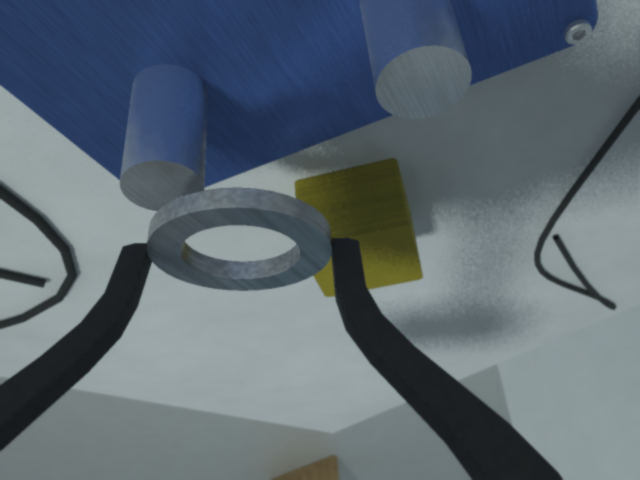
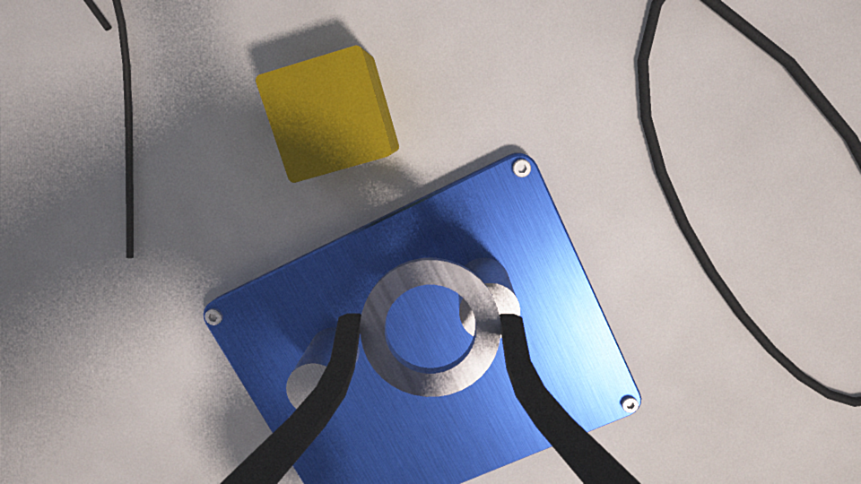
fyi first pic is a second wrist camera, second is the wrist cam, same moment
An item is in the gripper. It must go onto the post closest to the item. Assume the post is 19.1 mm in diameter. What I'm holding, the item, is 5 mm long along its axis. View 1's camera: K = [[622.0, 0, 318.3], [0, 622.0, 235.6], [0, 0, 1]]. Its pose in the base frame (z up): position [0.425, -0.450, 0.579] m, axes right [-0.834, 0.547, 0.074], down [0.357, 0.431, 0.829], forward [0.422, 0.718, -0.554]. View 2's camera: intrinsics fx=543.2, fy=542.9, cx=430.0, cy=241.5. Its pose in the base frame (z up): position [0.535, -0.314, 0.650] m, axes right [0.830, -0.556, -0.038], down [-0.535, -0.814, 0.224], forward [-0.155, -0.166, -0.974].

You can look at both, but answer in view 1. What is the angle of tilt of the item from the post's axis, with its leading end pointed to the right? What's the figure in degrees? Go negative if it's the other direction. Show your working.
Leading end at [241, 235]
10 mm back along its center line: [240, 276]
If it were straight, that would be at [241, 274]
The difference has a component of 1.0 px to the left
At about 4.7 px/mm, that's 1.0 / 4.7 = 0.2 mm
Its rear end leans asin(0.2 / 10) = 1° that way, so its leading end points to the right
So: 1
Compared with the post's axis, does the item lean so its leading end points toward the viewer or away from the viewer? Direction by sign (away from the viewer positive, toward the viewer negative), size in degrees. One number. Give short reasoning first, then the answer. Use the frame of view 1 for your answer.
Leading end at [241, 235]
10 mm back along its center line: [240, 276]
If it were straight, that would be at [241, 274]
The difference has a component of 2.4 px away from the viewer
At about 2.39 px/mm, that's 2.4 / 2.39 = 1.0 mm
Its rear end leans asin(1.0 / 10) = 6° that way, so its leading end points toward the viewer
So: -6
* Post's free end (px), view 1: [162, 187]
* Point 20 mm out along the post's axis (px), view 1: [156, 261]
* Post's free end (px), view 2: [489, 312]
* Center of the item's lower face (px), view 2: [430, 324]
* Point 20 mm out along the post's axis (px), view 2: [494, 336]
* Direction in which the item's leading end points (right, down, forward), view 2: [0.00, -0.13, 0.99]
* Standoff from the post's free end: 14.0 mm
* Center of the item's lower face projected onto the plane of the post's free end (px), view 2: [432, 308]
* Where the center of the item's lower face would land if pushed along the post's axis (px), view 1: [241, 186]
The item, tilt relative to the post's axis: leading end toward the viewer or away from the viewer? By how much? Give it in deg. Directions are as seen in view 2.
Away, 5°
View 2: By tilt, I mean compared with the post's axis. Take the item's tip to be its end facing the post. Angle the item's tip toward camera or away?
toward
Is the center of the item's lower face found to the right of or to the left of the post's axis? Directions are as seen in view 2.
Left
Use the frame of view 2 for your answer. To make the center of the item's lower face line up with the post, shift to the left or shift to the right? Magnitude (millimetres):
Right, 18.0 mm
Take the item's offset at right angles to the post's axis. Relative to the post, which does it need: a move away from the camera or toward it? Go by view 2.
away
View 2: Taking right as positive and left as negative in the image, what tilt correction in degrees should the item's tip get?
2°
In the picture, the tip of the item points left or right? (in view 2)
left
